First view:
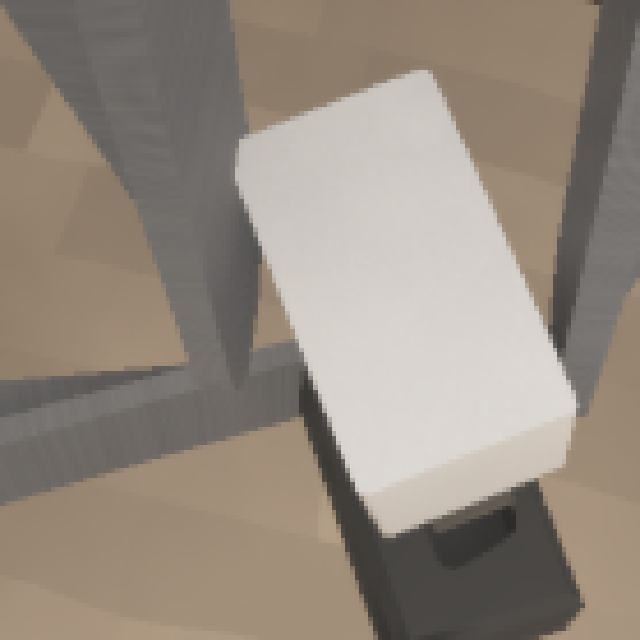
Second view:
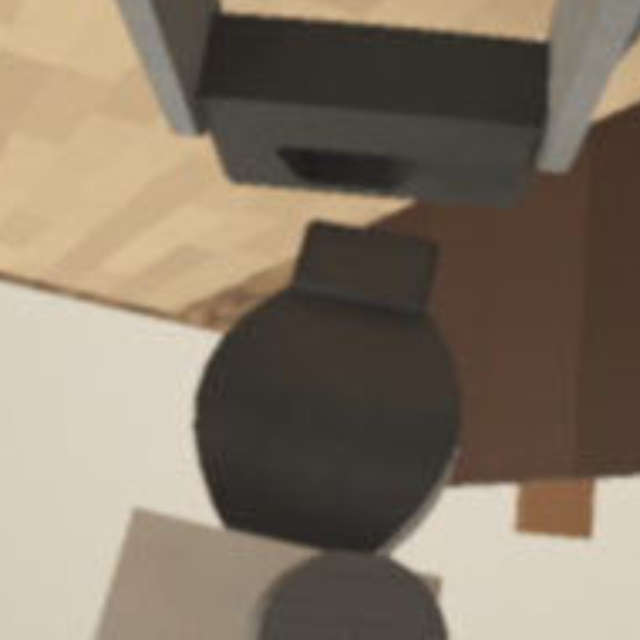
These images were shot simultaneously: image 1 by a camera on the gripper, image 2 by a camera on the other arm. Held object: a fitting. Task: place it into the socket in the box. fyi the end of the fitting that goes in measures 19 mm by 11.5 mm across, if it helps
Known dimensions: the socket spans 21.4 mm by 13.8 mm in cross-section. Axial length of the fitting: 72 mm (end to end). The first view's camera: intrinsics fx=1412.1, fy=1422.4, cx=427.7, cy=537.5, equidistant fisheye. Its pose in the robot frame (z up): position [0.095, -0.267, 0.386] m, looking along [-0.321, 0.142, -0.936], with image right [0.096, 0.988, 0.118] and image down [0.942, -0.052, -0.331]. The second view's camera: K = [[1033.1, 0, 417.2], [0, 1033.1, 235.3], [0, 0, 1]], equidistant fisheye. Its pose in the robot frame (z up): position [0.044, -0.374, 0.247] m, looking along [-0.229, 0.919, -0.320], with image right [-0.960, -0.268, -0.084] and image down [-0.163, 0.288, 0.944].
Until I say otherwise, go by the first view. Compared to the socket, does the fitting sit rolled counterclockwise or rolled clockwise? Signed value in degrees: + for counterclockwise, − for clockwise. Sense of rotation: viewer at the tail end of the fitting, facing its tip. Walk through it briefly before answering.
Across its tip, its midline runs from [398, 451] to [469, 422]
Matched to the socket, that would run from [397, 449] to [470, 424]
So it's rolled about 3° counterclockwise
Final answer: 3
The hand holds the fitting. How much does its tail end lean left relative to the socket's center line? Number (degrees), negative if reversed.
6
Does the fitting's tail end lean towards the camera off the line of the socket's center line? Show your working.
Tip at [434, 436]
50 mm back along its center line: [410, 338]
If it were straight, that would be at [489, 259]
The difference has a component of 93.0 px towards the camera
At about 7.91 px/mm, that's 93.0 / 7.91 = 11.8 mm
Its tail end leans asin(11.8 / 50) = 14° that way, so its tip points away from the camera
Final answer: Yes
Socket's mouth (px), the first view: [461, 496]
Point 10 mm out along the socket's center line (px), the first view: [471, 471]
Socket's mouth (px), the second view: [348, 169]
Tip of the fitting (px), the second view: [374, 249]
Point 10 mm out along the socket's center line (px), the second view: [340, 232]
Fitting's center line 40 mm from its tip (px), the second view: [304, 515]
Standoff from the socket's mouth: 13.5 mm
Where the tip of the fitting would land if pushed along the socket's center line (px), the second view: [383, 162]
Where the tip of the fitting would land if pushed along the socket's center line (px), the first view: [423, 472]
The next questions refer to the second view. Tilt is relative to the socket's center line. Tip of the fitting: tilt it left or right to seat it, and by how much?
Left by 8°
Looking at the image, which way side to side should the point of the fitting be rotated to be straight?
Left
